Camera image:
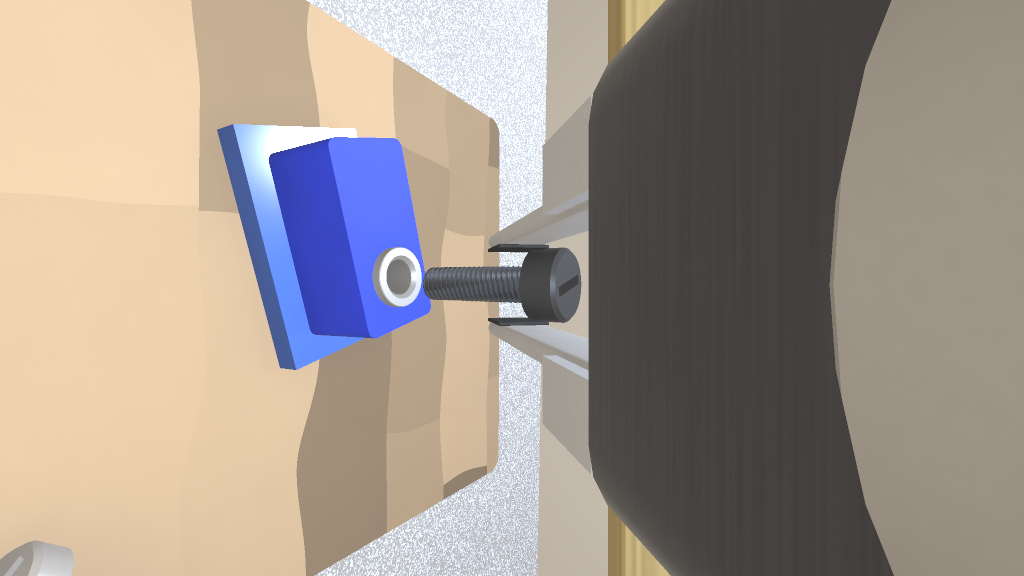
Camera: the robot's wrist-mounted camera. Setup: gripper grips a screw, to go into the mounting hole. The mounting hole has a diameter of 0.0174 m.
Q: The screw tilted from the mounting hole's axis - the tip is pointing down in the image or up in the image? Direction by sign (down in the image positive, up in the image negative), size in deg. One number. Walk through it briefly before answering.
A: Tip at (432, 283)
50 mm back along its center line: (525, 284)
If it were straight, that would be at (525, 281)
The difference has a component of 3.3 px down in the image
At about 2.36 px/mm, that's 3.3 / 2.36 = 1.4 mm
Its rear end leans asin(1.4 / 50) = 2° that way, so its tip points up in the image
Answer: -2
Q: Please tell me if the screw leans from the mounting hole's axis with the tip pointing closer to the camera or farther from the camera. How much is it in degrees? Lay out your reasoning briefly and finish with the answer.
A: Tip at (432, 283)
50 mm back along its center line: (525, 284)
If it were straight, that would be at (525, 281)
The difference has a component of 0.6 px farther from the camera
At about 1.12 px/mm, that's 0.6 / 1.12 = 0.5 mm
Its rear end leans asin(0.5 / 50) = 1° that way, so its tip points closer to the camera
Answer: 1° closer
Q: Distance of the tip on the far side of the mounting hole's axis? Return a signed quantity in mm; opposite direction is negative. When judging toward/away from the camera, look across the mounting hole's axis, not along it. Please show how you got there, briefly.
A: Tip at (432, 283), mounting hole at (402, 276)
Gap along the axis ≈ 17.6 mm
Pushed straight in, it lands at (405, 284)
Its miss has a component of 2.8 px farther from the camera
Scale that way ≈ 1.42 px/mm
Offset = 2.8 / 1.42 = 2.0 mm
Answer: 2.0
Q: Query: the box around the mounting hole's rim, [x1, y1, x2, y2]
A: [389, 259, 414, 294]
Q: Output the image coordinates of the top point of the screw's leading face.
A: (432, 268)
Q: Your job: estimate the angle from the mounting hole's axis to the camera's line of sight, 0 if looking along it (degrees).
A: 47
